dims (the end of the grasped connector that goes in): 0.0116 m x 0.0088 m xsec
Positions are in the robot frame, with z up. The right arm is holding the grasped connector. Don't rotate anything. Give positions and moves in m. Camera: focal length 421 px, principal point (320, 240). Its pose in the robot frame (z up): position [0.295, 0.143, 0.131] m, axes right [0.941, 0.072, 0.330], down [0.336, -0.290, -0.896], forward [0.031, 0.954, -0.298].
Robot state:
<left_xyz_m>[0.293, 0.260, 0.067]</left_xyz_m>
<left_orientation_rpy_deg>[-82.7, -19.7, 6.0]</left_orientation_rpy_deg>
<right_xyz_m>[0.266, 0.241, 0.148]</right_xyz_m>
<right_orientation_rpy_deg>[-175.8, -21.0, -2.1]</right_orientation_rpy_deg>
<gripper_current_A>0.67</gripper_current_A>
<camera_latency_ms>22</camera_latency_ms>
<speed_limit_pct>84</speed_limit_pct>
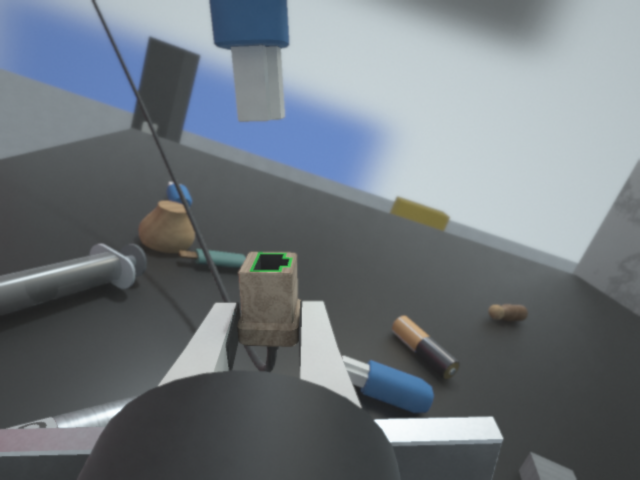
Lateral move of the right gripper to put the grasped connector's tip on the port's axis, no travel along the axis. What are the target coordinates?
[0.263, 0.256, 0.148]

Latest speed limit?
84%

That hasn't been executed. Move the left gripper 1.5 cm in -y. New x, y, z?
[0.293, 0.245, 0.067]
